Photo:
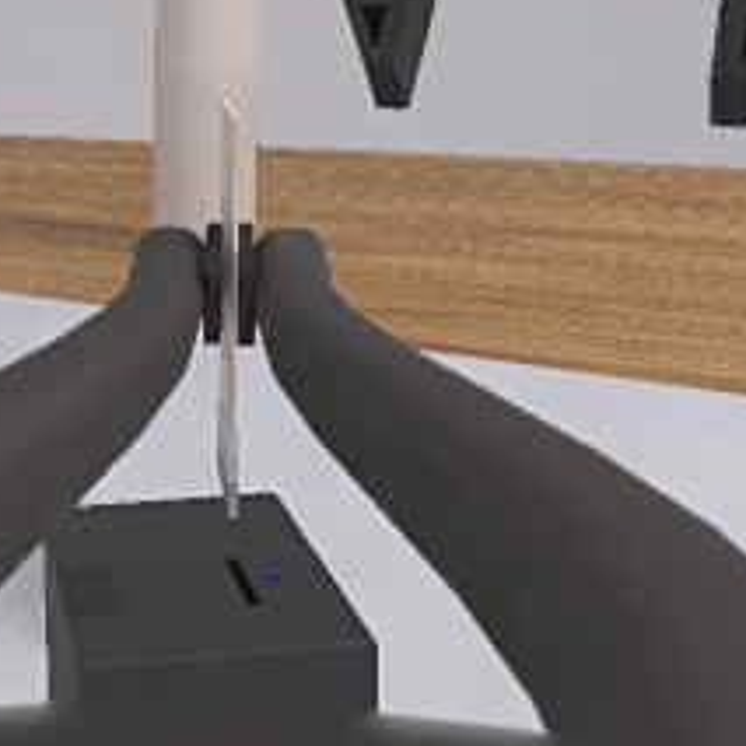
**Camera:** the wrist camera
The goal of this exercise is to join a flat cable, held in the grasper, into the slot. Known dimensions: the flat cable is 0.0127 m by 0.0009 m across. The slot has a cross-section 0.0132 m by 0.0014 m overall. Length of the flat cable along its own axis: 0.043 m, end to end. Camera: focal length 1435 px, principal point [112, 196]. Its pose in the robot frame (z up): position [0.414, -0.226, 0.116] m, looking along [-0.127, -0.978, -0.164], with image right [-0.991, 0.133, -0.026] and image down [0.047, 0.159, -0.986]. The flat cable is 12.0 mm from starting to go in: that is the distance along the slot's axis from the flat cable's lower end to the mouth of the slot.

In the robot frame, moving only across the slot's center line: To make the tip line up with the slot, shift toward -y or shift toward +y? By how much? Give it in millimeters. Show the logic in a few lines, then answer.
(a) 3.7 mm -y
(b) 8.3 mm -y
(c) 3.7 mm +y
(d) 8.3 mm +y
Move to the right ≈ 1.5 mm, along [-0.98, 0.21, 0.00]
Move further from the camera ≈ 4.1 mm, along [-0.21, -0.98, 0.00]
y: 1.5 × 0.21 + 4.1 × -0.98 = -3.7 mm
Answer: a
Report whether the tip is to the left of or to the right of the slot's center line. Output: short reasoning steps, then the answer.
Tip at [227, 492], slot at [241, 578]
Gap along the axis ≈ 12.0 mm
Pushed straight in, it lands at [228, 594]
Its miss has a component of 13.4 px to the left
Scale that way ≈ 8.85 px/mm
Offset = 13.4 / 8.85 = 1.5 mm
Answer: Left
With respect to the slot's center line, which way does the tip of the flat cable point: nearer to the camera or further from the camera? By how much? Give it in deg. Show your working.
If it were straight, the flat cable would be seen about 69° from end-on
It's seen about 64° from end-on
Its back end leans 69 - 64 = 5° nearer to the camera, so its tip points further from the camera
Answer: 5° further
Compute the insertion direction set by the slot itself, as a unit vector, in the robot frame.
[0.00, 0.00, -1.00]
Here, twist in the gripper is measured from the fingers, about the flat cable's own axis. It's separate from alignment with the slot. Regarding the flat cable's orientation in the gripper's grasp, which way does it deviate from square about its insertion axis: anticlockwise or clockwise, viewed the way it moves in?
Anticlockwise
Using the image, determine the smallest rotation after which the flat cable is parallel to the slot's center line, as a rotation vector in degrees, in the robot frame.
[5, 0, 0]
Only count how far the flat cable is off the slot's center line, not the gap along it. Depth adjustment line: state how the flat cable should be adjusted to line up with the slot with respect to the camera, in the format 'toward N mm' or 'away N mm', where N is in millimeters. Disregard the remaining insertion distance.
away 4.1 mm
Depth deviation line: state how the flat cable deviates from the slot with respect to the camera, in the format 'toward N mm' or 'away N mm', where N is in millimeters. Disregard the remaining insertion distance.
toward 4.1 mm
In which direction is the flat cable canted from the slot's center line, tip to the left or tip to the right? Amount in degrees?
1° left
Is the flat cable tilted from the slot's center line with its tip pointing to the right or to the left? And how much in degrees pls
1° left
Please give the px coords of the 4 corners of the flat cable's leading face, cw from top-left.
[217, 468], [225, 468], [237, 518], [228, 518]
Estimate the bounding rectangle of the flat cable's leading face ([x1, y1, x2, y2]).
[217, 468, 237, 518]
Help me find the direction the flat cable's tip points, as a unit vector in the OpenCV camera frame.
[0.01, 0.97, 0.24]
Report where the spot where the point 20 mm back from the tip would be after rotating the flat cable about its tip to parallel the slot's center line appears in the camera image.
[224, 316]
